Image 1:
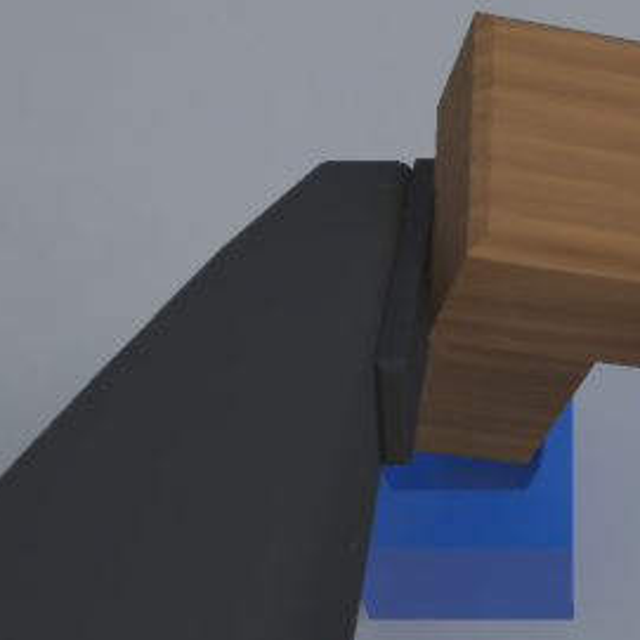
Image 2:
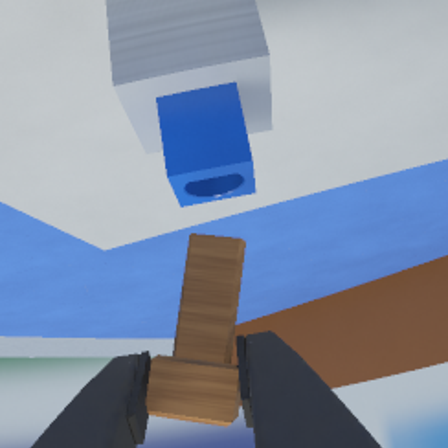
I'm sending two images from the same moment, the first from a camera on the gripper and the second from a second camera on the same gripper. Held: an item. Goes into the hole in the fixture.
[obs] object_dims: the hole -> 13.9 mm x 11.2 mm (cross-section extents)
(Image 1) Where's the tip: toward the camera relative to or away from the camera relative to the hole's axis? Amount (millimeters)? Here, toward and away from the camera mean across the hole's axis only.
toward, 4 mm
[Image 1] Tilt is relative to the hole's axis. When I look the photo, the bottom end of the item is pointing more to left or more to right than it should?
left
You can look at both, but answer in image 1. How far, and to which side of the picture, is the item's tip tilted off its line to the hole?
17° to the left
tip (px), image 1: (463, 413)
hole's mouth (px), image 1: (461, 440)
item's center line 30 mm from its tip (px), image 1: (574, 219)
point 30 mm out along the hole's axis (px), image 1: (435, 283)
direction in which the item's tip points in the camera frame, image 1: [-0.29, 0.52, 0.80]
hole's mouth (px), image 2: (214, 185)
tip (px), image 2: (217, 239)
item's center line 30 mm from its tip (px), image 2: (199, 376)
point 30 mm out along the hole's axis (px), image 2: (236, 310)
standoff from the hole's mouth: 14 mm
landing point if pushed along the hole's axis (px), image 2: (207, 180)
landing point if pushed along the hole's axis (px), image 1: (473, 478)
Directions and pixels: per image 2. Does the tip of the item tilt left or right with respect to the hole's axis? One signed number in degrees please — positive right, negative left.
+17
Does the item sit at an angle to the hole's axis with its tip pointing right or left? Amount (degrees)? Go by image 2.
right, 17°
